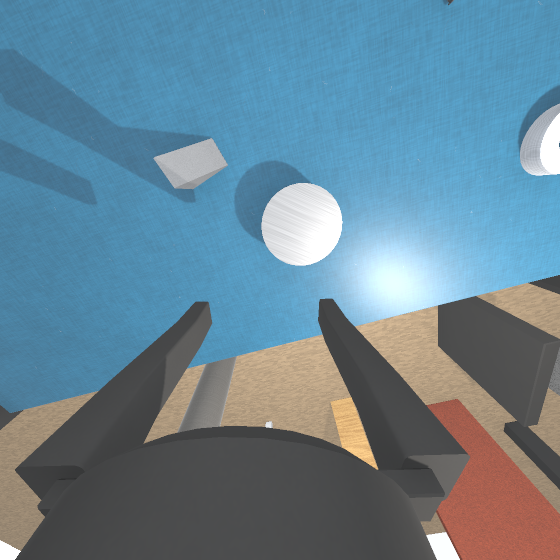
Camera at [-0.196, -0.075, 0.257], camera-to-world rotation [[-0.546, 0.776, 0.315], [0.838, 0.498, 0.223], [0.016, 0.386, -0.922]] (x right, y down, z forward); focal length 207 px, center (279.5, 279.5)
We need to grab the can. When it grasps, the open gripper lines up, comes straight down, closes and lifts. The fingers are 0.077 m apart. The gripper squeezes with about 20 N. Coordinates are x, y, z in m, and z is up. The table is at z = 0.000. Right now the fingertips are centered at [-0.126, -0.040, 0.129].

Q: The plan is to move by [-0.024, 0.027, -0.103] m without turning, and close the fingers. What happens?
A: It slips out as the fingers close.
